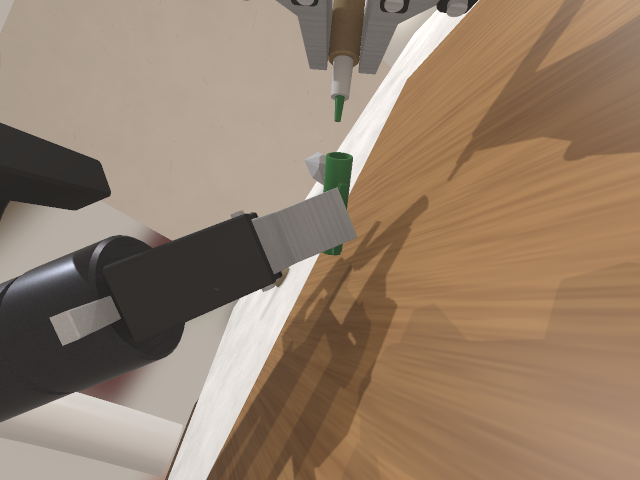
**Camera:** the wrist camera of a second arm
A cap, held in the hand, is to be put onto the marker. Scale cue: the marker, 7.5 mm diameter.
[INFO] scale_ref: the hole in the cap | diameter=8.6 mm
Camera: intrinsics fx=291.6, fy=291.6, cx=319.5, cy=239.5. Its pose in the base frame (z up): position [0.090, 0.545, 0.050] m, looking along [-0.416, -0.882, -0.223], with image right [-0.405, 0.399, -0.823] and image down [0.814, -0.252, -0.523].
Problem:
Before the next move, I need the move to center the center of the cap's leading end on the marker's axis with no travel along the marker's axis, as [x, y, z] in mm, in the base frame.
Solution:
[3.2, 3.8, 3.0]

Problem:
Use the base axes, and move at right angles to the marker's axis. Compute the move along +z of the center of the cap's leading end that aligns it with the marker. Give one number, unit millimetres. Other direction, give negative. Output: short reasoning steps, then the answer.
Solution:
Move right ≈ -2.0 mm, along [-0.31, 0.40, -0.86]
Move to the far side ≈ -5.4 mm, along [-0.47, -0.85, -0.22]
z: -2.0 × -0.86 + -5.4 × -0.22 = 2.9 mm
=> 2.9

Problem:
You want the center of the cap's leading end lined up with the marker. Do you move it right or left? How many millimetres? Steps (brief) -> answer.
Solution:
Leading end at (339, 155), marker at (337, 121)
Gap along the axis ≈ 11.3 mm
Pushed straight on, it lands at (342, 126)
Its miss has a component of 5.3 px right
Scale that way ≈ 2.63 px/mm
Offset = 5.3 / 2.63 = 2.0 mm
=> Left, 2.0 mm

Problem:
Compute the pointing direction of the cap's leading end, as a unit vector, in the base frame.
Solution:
[-0.48, 0.71, 0.51]

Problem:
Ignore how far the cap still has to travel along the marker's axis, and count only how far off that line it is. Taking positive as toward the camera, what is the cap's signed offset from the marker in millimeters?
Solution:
-5.4 mm

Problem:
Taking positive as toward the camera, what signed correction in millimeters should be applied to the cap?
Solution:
+5.4 mm

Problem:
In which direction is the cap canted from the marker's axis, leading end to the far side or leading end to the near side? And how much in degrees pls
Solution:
Near side, 30°

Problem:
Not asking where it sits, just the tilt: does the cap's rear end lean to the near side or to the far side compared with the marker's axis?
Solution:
Far side
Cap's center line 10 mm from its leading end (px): (337, 180)
